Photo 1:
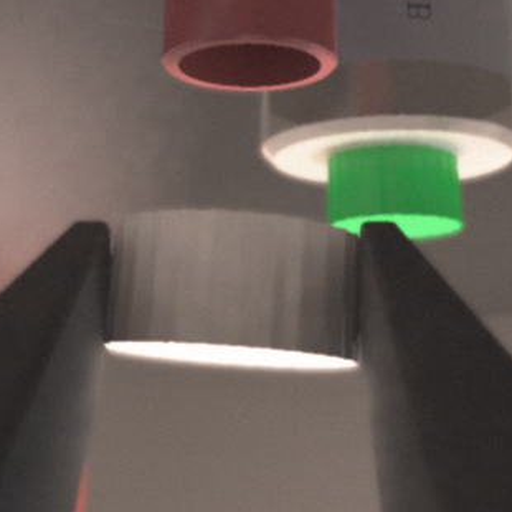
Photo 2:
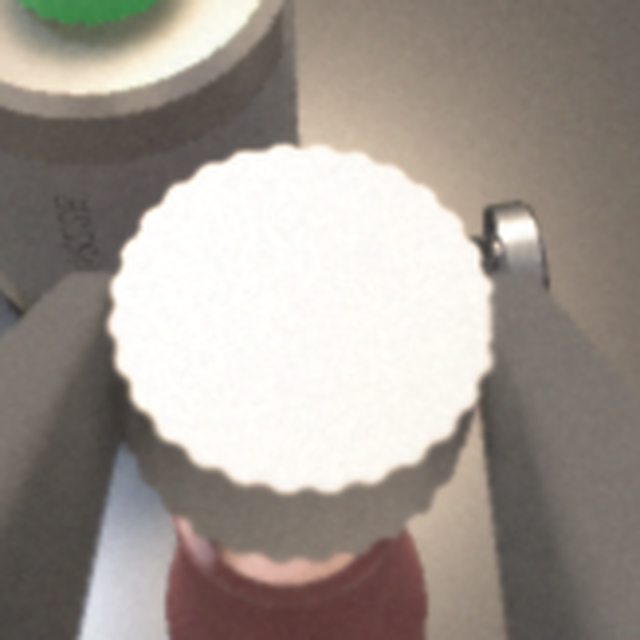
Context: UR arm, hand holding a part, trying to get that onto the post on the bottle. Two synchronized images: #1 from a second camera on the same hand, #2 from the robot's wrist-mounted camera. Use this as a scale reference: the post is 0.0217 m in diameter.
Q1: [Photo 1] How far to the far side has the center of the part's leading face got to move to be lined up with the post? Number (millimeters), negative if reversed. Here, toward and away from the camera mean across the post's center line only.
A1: 0.5
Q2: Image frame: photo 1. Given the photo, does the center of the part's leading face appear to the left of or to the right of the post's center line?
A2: left
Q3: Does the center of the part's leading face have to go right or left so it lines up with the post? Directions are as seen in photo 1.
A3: right
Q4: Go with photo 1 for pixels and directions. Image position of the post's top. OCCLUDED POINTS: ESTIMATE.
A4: (249, 66)
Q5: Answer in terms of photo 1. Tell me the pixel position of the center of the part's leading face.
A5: (239, 233)
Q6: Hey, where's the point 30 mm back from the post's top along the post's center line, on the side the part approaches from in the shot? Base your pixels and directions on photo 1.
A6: (248, 317)
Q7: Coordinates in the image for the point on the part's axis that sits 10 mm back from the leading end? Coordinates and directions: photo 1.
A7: (232, 322)
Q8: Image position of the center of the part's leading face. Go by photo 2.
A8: (296, 387)
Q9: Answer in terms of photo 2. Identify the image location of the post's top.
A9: (289, 485)
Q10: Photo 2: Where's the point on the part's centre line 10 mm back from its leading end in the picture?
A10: (302, 328)
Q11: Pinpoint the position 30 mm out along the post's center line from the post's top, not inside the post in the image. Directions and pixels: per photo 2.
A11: (279, 326)
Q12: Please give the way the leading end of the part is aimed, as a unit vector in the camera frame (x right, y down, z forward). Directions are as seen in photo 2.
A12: [-0.07, 0.66, 0.75]
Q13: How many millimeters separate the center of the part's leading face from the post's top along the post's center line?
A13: 20.6 mm
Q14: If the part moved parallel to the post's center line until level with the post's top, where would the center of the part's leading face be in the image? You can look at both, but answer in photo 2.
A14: (301, 490)
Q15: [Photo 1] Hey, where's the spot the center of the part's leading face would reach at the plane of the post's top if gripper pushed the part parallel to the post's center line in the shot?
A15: (240, 65)
